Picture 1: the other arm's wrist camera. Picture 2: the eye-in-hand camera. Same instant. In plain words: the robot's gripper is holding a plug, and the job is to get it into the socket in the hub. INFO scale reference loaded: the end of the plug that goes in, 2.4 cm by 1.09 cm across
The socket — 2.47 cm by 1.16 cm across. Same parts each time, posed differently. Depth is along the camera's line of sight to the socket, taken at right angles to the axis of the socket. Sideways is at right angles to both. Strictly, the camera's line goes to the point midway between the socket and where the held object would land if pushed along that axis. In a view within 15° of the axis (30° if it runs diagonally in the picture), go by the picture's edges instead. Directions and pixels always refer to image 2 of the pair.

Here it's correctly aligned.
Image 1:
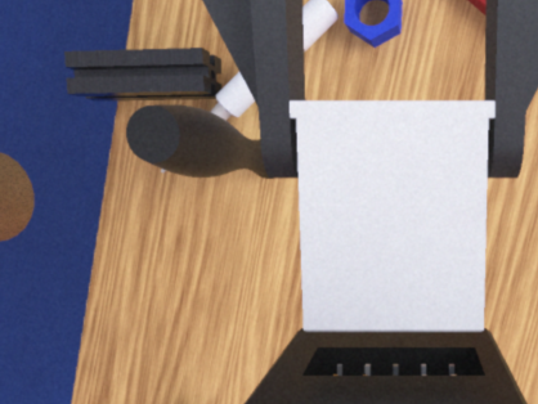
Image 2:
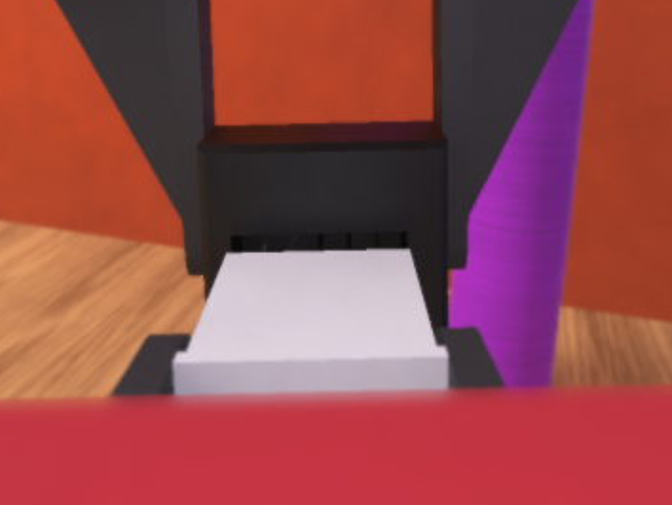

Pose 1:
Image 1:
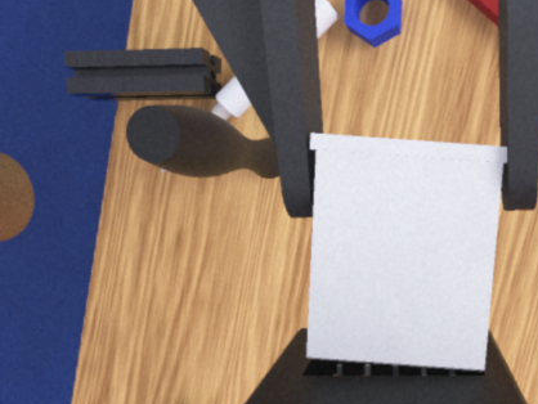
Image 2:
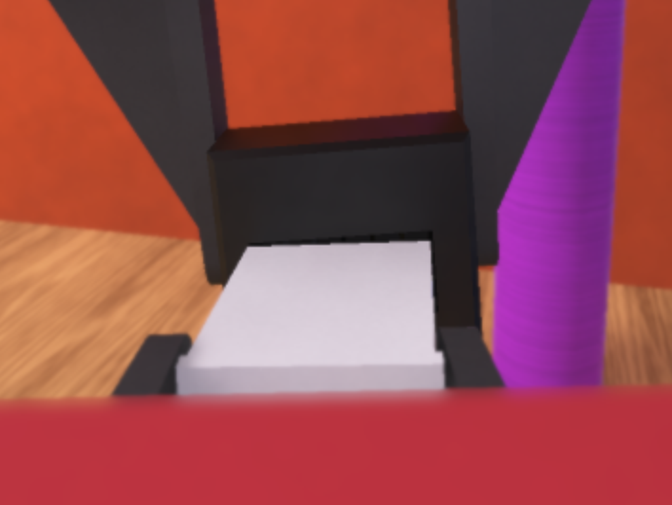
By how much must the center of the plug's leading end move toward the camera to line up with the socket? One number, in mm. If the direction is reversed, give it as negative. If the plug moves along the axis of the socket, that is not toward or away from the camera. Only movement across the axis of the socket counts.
0.1

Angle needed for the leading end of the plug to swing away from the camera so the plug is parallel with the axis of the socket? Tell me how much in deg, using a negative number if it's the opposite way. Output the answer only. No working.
2

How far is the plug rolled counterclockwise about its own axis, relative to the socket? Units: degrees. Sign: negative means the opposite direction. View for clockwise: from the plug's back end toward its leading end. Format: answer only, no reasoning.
-1
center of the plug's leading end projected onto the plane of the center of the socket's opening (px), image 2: (341, 278)

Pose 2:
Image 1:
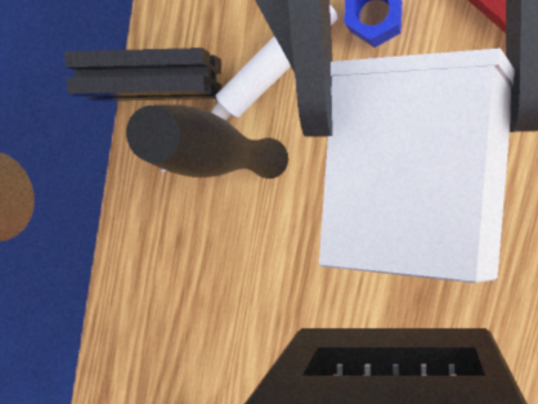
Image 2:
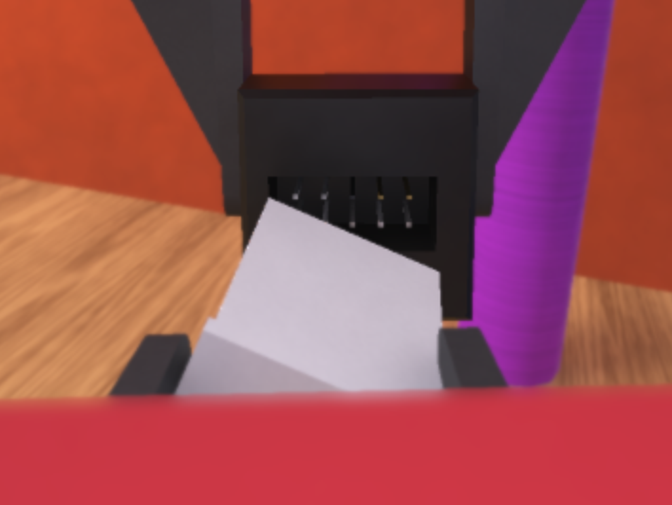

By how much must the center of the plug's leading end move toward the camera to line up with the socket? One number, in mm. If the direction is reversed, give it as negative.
3.0

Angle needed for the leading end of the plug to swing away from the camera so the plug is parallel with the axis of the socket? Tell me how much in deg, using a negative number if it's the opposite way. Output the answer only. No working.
7

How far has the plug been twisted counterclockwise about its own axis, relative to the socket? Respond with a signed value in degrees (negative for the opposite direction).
-24
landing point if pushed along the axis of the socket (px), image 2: (339, 233)

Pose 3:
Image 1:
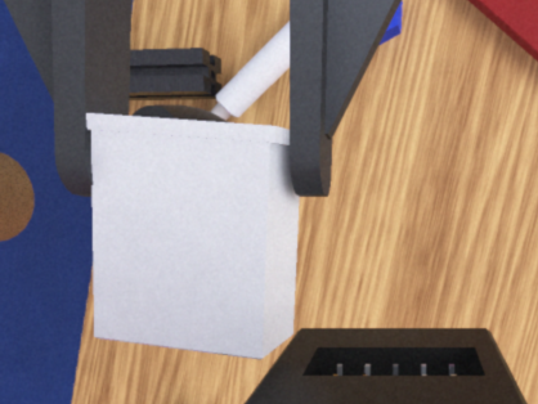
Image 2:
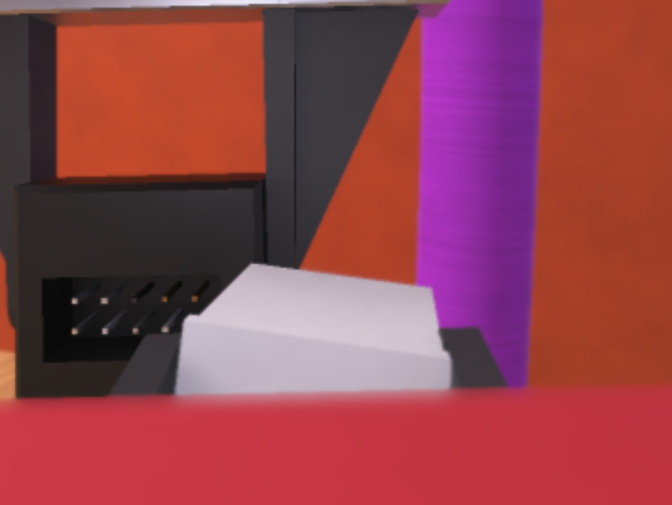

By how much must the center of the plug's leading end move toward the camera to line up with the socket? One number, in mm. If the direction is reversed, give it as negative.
-14.4

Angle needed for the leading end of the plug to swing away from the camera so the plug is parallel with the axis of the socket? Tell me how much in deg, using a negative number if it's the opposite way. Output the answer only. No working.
2

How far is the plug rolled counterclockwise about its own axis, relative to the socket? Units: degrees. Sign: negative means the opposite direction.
-8
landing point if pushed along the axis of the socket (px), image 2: (335, 309)

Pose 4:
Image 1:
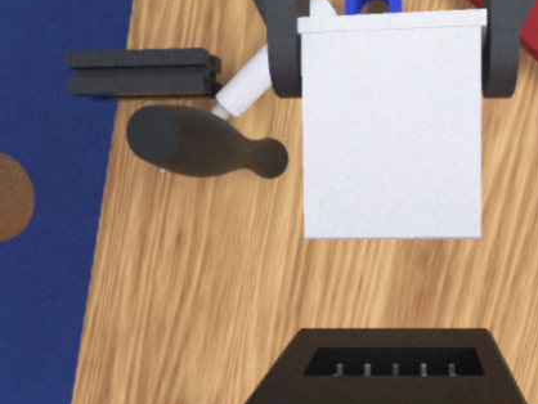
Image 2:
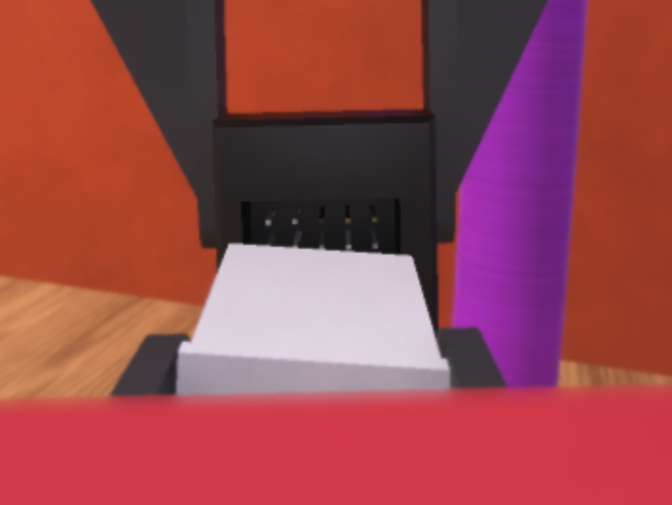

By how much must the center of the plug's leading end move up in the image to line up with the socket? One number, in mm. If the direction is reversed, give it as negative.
2.7

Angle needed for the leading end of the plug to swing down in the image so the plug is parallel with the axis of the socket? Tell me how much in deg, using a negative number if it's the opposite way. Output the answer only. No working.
6

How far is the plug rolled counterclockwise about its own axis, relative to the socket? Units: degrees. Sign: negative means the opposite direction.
-6
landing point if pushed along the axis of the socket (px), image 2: (320, 254)

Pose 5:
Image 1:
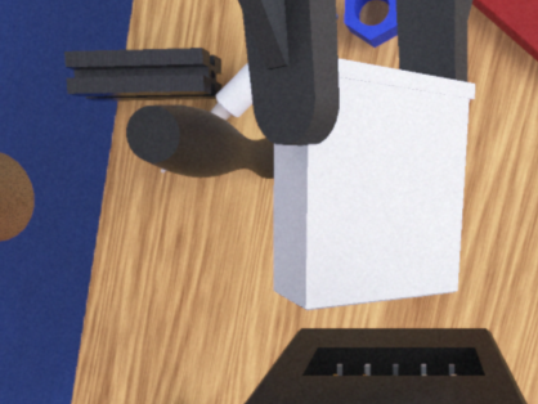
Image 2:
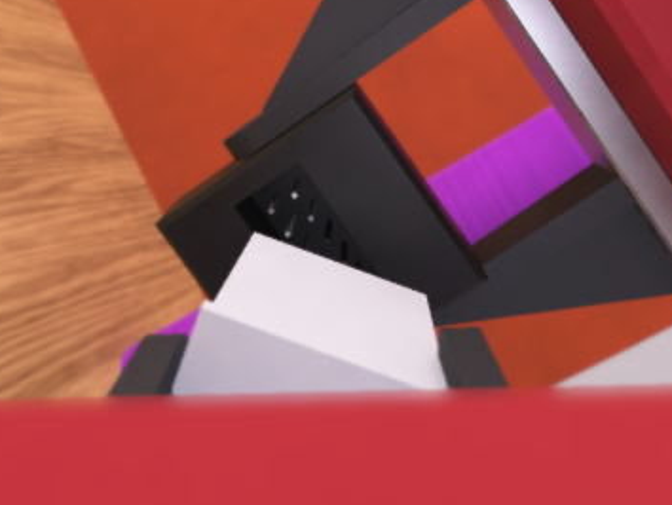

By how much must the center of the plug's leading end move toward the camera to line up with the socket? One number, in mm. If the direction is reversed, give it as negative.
3.1

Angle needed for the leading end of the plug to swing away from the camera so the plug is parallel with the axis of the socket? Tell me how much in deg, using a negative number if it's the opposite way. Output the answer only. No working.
-2

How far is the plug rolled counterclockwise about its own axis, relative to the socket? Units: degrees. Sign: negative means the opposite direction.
35
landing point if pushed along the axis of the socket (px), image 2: (328, 274)
